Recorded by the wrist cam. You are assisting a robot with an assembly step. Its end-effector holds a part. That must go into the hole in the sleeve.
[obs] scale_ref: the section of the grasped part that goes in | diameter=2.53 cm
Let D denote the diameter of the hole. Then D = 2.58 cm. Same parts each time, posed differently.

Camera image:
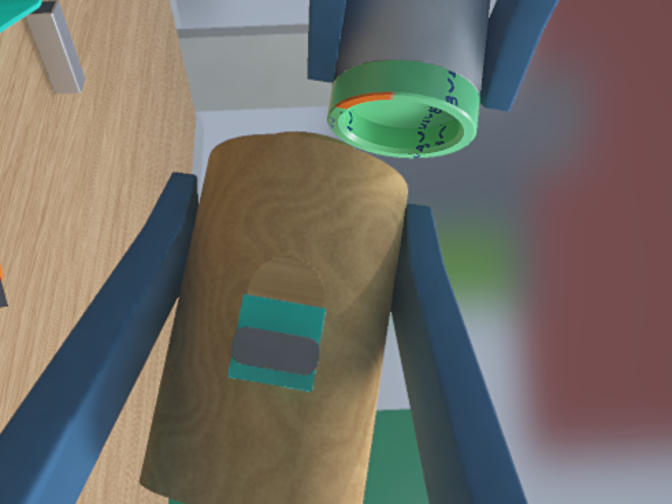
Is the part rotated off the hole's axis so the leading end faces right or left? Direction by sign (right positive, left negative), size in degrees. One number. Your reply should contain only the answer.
1
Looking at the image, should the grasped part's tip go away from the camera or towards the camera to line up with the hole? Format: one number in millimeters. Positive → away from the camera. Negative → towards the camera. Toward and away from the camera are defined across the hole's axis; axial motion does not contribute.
-7.3
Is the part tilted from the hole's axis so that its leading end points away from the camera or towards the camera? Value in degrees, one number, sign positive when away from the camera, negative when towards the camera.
2

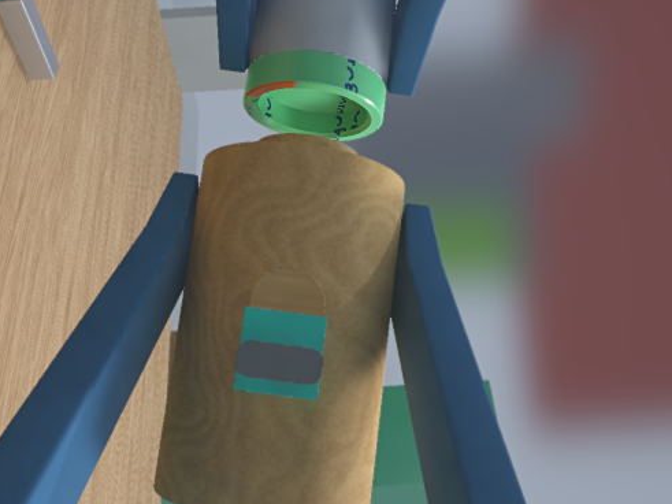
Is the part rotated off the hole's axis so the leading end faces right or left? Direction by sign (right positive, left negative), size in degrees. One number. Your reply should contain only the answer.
0
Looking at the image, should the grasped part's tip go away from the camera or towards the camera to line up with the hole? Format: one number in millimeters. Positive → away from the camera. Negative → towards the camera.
0.0
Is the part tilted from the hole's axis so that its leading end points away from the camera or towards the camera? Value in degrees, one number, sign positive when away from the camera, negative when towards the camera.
0

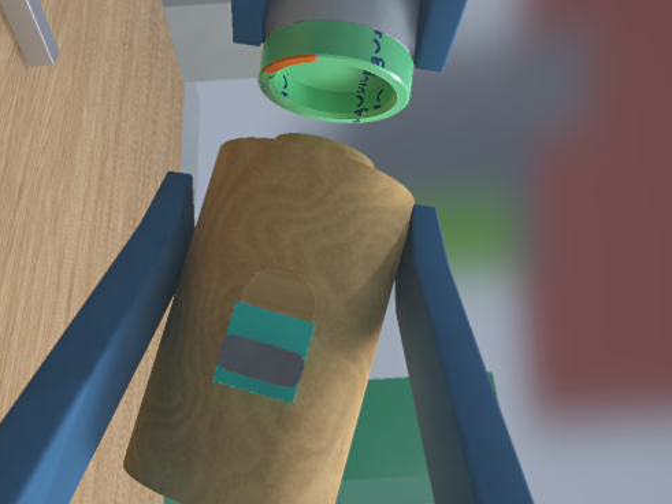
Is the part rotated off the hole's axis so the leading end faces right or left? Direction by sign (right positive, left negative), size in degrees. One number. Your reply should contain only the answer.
8
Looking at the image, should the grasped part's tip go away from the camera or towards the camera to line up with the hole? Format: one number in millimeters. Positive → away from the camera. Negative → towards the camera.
-10.9
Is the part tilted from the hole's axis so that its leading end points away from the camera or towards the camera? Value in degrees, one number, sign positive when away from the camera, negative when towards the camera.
0

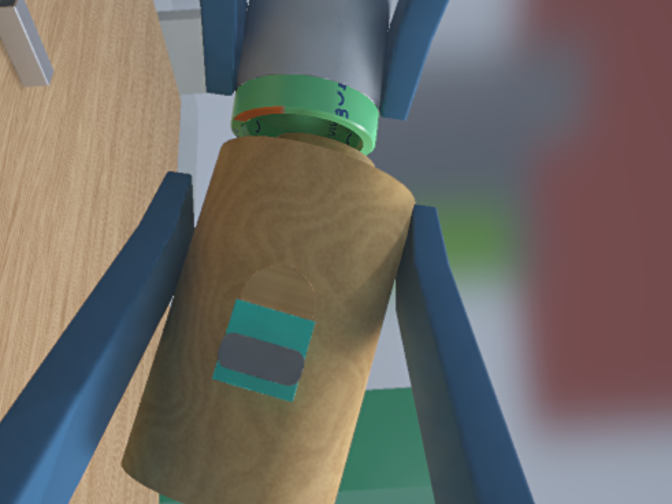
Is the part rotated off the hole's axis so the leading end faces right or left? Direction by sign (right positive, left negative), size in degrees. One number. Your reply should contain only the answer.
9
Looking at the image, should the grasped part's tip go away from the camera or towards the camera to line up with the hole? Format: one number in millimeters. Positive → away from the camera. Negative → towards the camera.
-3.7
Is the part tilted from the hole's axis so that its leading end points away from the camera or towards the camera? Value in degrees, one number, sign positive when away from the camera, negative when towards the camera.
0

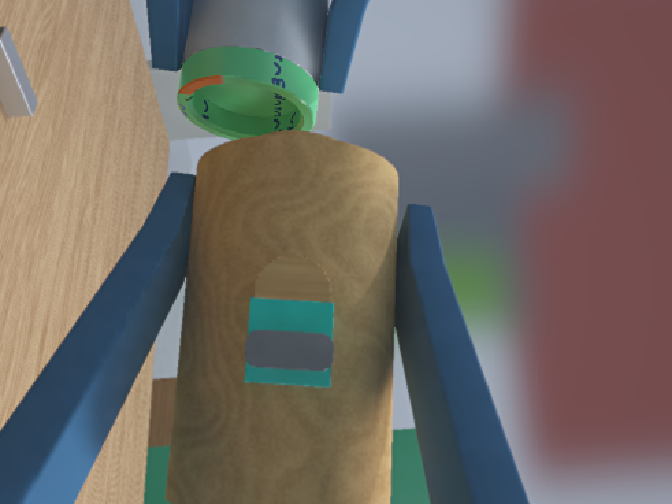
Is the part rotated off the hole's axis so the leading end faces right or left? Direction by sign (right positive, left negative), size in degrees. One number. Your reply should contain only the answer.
-4

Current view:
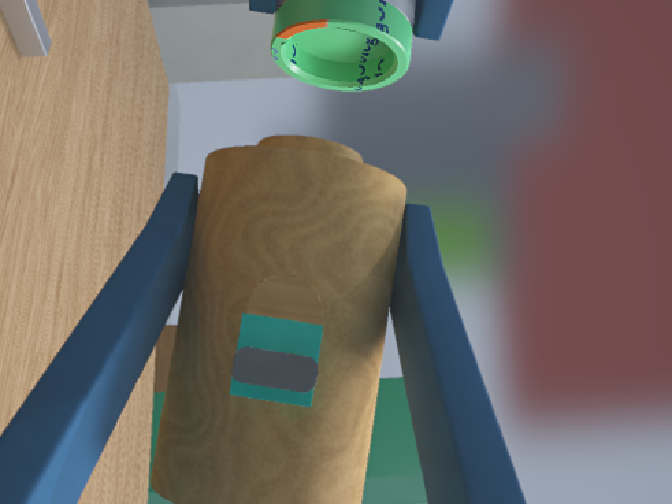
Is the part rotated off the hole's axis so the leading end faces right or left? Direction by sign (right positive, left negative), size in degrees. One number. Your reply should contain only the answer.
2
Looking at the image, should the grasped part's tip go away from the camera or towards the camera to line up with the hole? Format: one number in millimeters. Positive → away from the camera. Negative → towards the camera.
0.2
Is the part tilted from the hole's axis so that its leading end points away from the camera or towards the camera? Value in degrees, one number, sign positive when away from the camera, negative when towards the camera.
-3

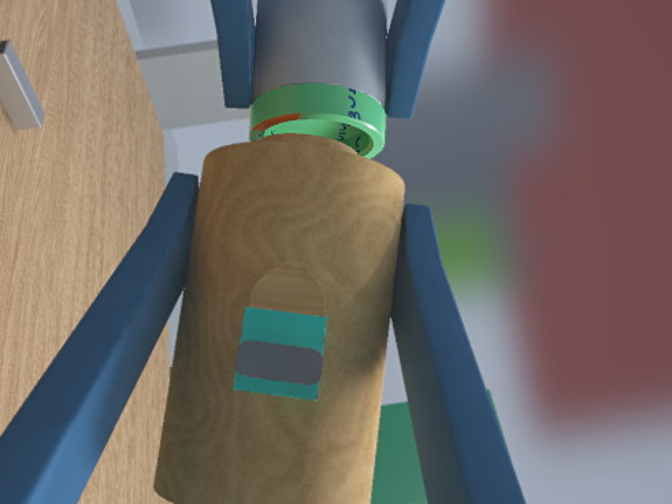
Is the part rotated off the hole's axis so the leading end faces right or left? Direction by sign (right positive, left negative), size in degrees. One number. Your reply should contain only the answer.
5
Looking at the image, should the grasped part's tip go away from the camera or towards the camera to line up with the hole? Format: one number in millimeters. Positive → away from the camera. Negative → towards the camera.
6.0
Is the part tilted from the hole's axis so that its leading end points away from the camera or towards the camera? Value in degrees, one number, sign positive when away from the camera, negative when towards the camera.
-2

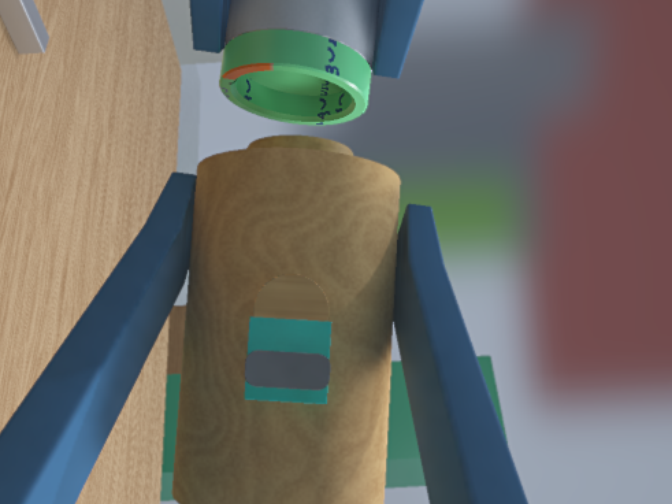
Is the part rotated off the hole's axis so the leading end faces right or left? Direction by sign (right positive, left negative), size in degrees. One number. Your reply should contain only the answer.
-4
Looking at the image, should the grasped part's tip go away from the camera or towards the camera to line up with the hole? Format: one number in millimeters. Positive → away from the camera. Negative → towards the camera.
-7.0
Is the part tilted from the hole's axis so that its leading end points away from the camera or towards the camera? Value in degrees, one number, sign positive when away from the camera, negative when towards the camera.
0
